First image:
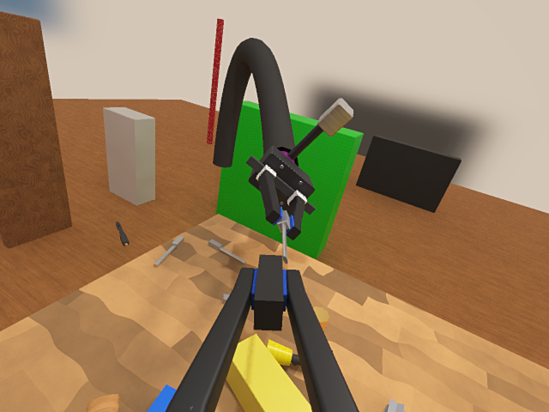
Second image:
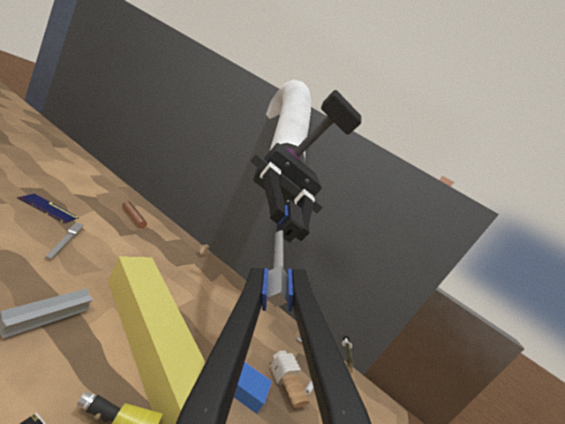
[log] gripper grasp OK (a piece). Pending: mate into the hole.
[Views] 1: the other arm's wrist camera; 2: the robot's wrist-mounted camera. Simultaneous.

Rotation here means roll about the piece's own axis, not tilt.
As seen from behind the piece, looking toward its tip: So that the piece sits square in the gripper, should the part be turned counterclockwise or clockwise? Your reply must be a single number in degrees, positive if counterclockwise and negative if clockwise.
-29
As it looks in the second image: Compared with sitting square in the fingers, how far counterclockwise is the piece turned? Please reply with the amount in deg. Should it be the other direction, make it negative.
29
